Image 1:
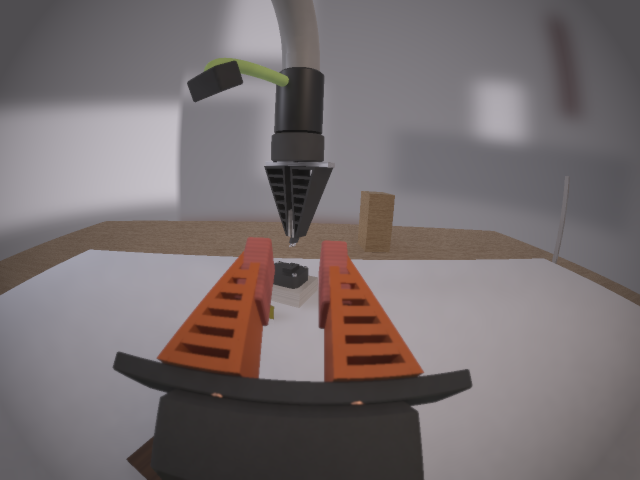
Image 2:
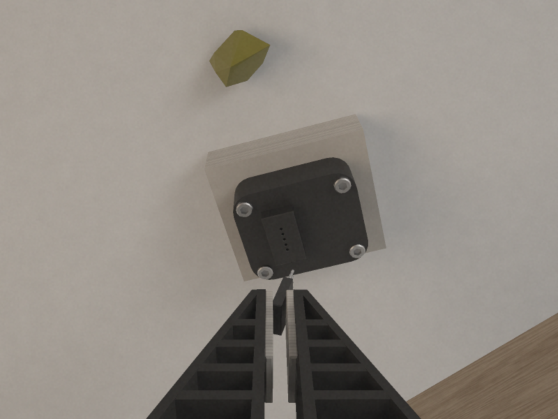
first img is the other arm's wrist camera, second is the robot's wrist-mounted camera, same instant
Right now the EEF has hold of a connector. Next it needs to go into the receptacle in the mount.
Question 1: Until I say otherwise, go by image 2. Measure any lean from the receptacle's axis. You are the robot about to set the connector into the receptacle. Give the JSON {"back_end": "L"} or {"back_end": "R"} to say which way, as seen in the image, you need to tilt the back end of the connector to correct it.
{"back_end": "R"}
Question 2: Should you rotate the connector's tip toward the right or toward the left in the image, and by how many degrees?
Toward the left, 18.2°
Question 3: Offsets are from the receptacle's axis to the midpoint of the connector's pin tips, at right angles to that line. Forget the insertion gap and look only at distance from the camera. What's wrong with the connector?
Too far from the camera.
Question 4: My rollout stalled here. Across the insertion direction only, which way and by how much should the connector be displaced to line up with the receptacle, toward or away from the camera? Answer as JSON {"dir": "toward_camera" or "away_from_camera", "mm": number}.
{"dir": "toward_camera", "mm": 3}
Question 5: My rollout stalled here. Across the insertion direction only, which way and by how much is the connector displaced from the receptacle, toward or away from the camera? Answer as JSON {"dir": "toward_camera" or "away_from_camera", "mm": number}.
{"dir": "away_from_camera", "mm": 3}
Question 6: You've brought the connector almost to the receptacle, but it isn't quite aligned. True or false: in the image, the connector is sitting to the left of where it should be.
False
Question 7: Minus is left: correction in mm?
-2 mm
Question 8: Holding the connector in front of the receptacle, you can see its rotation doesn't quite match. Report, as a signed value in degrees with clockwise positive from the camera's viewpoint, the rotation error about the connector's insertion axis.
+15.3 degrees
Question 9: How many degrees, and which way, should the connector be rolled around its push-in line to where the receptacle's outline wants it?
15.3° counterclockwise.
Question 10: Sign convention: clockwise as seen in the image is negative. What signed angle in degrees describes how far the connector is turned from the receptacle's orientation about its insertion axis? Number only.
-15.3
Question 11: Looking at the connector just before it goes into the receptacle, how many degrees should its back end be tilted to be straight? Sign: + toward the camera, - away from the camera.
+2.1°
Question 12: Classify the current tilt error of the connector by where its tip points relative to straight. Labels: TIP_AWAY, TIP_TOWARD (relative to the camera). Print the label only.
TIP_TOWARD
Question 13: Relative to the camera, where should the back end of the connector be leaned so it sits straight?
Toward the camera
